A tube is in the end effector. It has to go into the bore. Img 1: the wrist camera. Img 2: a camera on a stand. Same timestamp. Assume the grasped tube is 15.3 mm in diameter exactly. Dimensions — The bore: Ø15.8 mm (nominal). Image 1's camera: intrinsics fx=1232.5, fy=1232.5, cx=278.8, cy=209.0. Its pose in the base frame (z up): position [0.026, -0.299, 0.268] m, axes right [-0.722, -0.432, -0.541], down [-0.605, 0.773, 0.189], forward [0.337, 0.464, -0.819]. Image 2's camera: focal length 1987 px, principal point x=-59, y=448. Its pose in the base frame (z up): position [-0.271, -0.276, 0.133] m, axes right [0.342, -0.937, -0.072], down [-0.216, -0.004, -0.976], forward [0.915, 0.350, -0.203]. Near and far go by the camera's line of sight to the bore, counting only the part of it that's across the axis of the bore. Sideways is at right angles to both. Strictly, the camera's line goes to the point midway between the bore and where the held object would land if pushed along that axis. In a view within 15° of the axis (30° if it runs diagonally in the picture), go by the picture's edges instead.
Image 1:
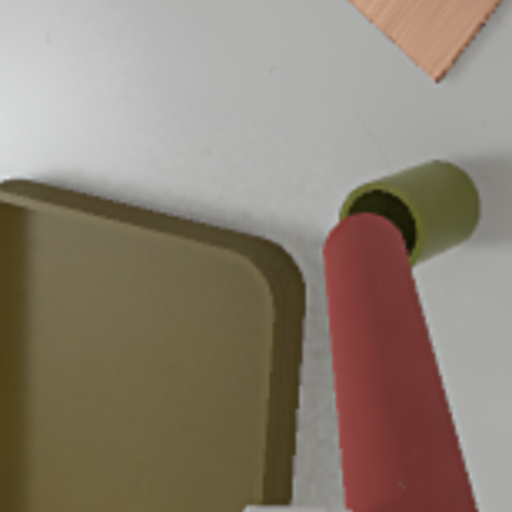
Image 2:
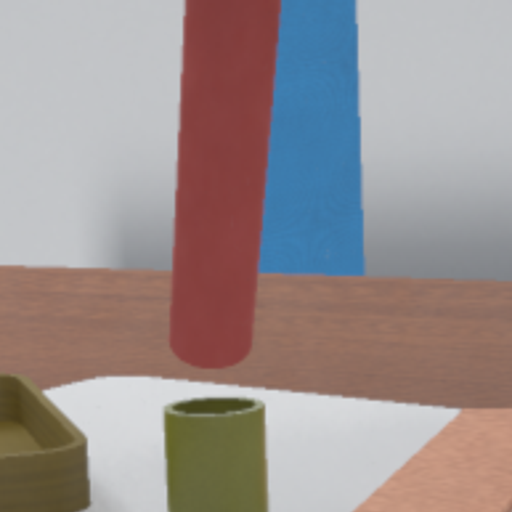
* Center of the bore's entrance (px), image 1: x=380, y=229
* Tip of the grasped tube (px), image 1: x=364, y=252
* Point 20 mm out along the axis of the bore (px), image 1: x=328, y=251
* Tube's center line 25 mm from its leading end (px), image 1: x=373, y=303
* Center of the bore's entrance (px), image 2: x=213, y=405
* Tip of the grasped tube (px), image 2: x=210, y=341
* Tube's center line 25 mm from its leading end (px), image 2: x=217, y=235
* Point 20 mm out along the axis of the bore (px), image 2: x=208, y=300
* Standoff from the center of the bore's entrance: 12.9 mm
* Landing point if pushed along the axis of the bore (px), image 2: x=213, y=409
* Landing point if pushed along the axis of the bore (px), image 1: x=396, y=237
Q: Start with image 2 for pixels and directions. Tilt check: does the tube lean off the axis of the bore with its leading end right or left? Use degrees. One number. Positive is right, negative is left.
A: -5
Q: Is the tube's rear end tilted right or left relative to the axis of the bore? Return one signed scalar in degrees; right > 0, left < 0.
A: 5
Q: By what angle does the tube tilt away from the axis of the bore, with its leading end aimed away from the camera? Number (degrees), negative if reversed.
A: 33
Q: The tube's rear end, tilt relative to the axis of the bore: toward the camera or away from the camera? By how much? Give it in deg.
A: 33° toward
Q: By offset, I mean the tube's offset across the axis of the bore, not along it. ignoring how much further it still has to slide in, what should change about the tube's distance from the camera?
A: make it farther
